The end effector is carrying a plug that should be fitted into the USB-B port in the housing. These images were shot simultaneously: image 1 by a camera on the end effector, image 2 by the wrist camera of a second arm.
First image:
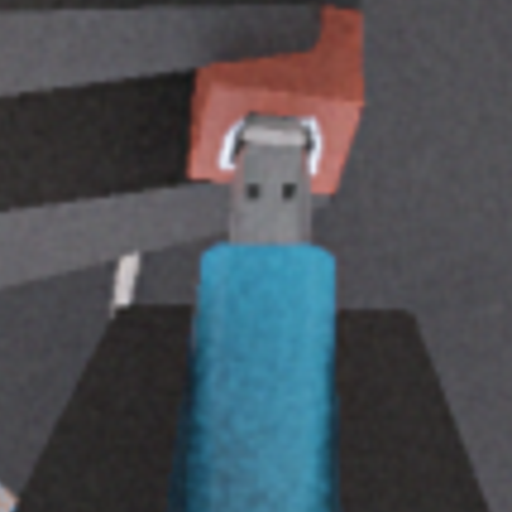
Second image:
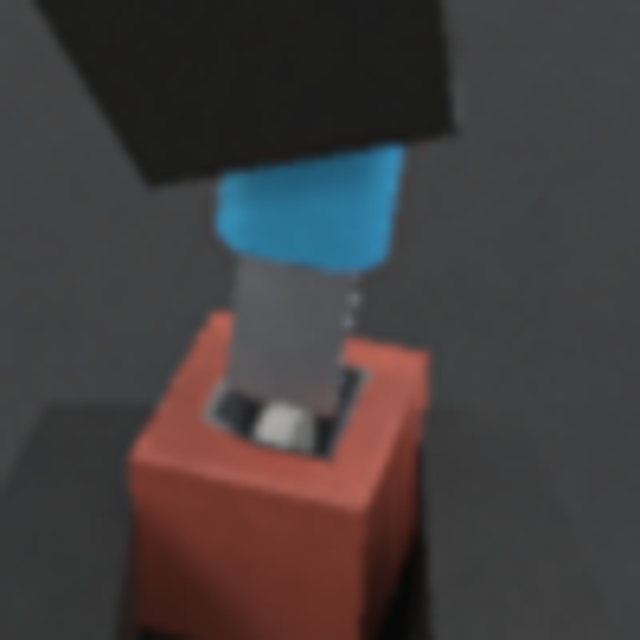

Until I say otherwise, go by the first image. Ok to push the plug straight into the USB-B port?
Not yet. Tilt the plug's tail end 6 deg toward the camera, pivoting on its leading end. Twist it 10 deg clockwise, as seen from its tail end. Then slide it straight in.
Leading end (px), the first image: [273, 162]
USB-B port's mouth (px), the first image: [273, 143]
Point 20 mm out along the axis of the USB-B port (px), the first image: [269, 313]
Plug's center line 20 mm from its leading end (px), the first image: [265, 347]
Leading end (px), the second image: [285, 368]
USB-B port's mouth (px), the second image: [284, 400]
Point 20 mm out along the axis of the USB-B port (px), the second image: [292, 126]
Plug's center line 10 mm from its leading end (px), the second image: [304, 236]
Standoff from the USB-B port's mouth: 2 mm
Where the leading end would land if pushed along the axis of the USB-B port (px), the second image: [284, 400]
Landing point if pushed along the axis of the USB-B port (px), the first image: [273, 143]
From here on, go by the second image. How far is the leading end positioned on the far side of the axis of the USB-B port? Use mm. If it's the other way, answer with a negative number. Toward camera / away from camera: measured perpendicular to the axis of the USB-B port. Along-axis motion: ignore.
0
